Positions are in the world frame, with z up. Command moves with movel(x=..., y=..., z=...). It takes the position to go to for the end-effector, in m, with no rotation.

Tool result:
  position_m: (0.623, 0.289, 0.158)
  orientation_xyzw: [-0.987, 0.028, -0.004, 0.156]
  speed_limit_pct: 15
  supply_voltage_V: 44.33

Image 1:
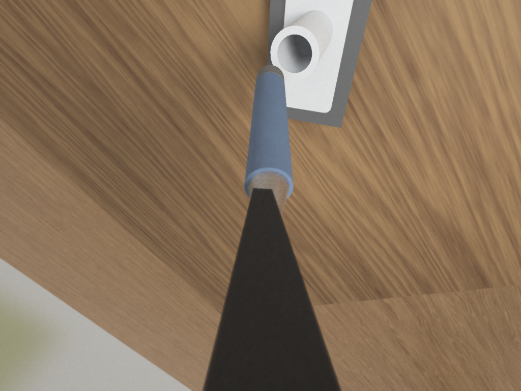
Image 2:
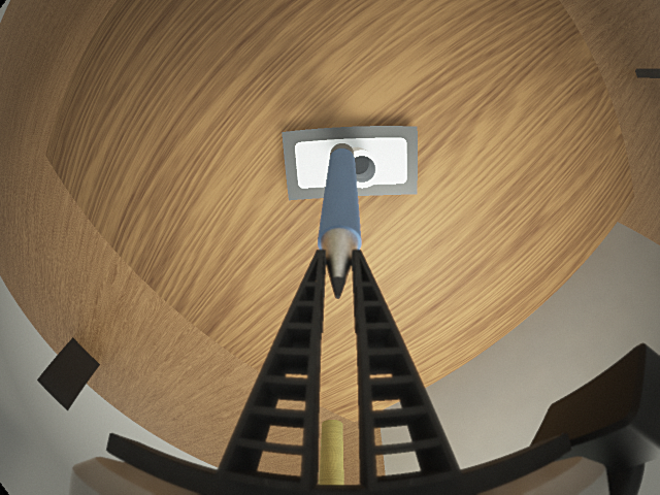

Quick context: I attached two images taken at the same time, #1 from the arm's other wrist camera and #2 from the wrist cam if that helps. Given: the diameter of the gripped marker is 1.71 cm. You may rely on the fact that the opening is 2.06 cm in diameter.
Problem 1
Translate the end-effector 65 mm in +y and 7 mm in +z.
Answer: movel(x=0.623, y=0.354, z=0.165)
